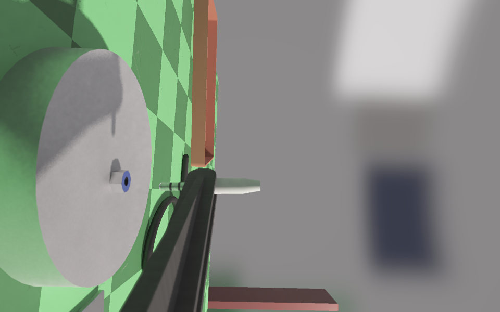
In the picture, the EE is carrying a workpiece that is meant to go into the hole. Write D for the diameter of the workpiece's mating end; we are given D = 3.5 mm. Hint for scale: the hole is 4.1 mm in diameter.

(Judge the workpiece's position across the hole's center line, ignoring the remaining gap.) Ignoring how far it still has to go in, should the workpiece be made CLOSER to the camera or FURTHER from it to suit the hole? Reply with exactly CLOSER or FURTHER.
FURTHER
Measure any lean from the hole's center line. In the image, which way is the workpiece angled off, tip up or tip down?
Tip down
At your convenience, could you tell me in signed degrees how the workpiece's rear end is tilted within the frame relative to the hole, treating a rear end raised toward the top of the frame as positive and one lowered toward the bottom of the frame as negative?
+2°
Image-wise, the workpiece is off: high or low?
Low
